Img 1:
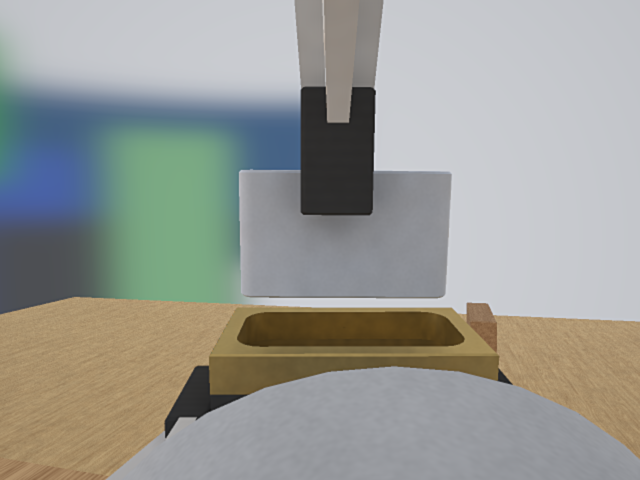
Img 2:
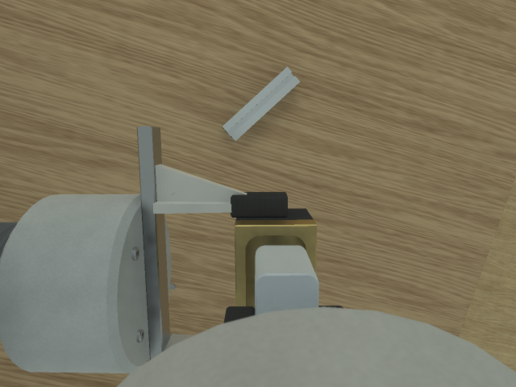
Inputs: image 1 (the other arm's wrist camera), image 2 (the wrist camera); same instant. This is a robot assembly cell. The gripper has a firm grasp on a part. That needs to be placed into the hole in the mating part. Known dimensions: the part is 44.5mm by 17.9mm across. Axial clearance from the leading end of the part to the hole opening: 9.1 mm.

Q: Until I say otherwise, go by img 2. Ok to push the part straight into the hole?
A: Yes. It's lined up and straight, so guide it straight in.

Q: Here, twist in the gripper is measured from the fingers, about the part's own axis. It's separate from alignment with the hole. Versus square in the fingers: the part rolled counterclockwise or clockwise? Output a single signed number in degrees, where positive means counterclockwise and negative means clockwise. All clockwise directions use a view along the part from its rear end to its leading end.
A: 0

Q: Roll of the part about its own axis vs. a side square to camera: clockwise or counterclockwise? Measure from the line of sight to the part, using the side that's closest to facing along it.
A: Clockwise
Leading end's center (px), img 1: [341, 287]
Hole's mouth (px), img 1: [348, 327]
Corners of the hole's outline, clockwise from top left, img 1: [248, 311], [441, 311], [472, 346], [232, 346]
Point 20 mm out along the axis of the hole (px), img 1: [349, 241]
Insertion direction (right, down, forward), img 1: [0.00, 0.99, 0.16]
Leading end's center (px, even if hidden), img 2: [280, 305]
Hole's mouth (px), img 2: [275, 298]
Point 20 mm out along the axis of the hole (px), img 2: [278, 324]
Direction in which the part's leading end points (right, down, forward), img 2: [0.00, -0.16, 0.99]
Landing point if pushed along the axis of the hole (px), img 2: [279, 294]
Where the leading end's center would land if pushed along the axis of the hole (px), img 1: [341, 325]
